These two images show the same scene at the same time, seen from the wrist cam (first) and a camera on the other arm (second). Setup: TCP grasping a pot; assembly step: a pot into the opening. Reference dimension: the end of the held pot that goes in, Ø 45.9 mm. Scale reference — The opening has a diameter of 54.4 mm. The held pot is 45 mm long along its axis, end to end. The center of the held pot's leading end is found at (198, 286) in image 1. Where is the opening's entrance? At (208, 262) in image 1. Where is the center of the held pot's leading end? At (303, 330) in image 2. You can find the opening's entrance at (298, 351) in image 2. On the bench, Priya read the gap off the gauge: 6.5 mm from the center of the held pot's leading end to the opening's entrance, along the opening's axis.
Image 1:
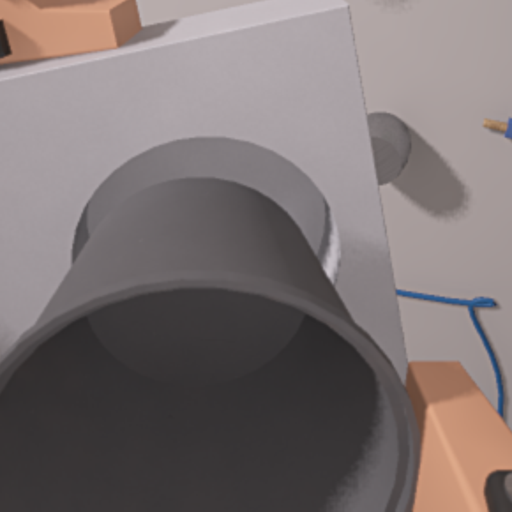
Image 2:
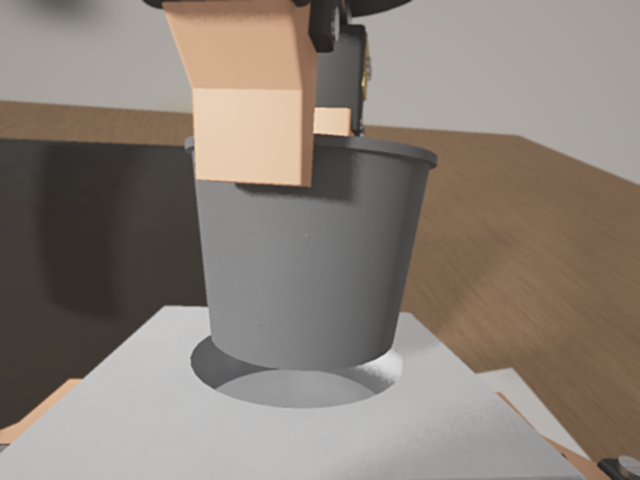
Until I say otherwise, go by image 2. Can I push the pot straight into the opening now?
Yes. It's lined up and straight, so push it straight in.
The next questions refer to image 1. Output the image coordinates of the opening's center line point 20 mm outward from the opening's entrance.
(208, 323)
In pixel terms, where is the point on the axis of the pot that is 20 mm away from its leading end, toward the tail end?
(196, 355)
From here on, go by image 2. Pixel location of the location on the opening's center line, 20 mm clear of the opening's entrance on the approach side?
(302, 277)
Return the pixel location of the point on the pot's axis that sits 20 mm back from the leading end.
(307, 253)
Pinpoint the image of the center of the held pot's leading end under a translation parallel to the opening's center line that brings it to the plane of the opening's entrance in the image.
(302, 354)
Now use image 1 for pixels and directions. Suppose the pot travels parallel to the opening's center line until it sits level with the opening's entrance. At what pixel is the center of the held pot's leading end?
(198, 268)
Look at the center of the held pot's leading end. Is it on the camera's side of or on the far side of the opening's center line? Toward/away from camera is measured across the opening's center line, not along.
far side
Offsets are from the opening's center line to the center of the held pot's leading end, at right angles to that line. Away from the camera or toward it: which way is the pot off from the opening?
away
